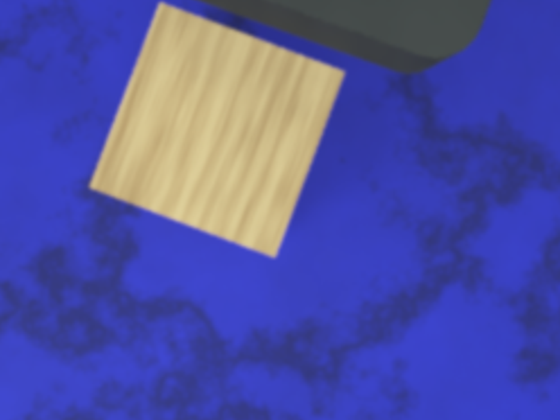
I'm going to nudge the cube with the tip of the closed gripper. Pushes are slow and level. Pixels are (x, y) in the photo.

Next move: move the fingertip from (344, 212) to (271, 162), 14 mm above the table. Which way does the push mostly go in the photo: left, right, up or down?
left

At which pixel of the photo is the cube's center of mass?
(224, 131)

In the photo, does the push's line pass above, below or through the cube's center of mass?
Through it

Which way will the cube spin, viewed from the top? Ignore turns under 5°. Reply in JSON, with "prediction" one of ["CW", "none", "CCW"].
{"prediction": "none"}
